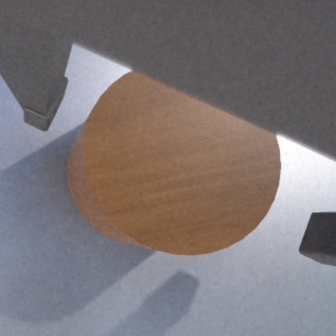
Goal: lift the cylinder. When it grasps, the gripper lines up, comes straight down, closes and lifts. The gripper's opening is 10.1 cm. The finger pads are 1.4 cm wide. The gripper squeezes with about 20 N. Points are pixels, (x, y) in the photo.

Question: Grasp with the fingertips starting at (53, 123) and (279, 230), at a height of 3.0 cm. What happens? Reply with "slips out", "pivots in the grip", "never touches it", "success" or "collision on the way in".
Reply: success
